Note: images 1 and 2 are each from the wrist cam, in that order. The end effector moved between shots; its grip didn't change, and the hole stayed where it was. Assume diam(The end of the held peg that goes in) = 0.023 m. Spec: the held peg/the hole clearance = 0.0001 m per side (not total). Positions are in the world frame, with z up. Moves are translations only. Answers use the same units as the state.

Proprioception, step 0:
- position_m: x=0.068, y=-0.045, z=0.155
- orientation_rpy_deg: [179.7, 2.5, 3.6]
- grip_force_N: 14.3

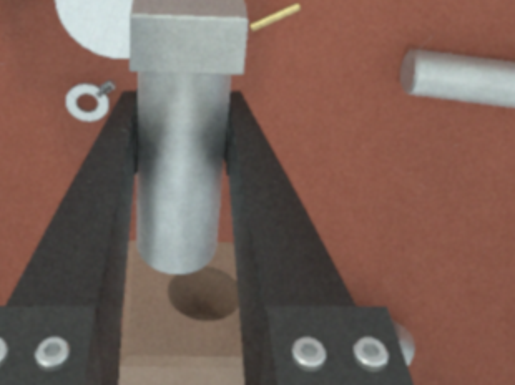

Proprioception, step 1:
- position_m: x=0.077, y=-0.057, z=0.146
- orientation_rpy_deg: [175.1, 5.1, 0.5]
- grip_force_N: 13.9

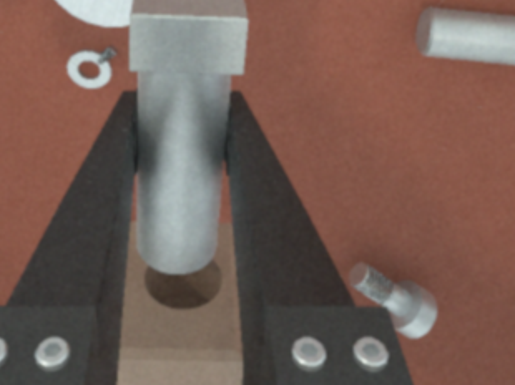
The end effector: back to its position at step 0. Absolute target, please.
x=0.068, y=-0.045, z=0.155
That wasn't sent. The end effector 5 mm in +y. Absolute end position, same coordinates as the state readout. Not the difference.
x=0.077, y=-0.052, z=0.146
